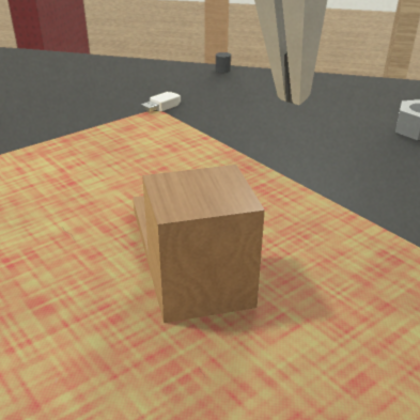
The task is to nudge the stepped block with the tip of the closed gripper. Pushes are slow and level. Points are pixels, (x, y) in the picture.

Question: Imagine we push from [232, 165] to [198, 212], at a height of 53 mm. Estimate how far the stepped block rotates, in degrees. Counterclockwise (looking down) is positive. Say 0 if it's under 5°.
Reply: -25

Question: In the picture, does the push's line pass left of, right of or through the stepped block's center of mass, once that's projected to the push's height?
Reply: Right of it

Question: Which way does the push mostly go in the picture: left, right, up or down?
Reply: down
